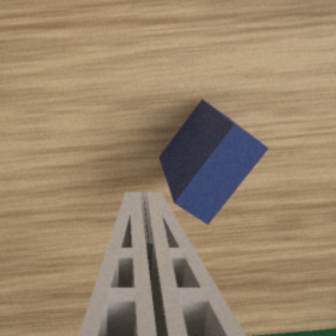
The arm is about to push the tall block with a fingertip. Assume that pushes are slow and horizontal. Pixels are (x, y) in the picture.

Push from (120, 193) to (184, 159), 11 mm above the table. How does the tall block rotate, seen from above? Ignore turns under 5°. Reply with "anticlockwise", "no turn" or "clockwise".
anticlockwise
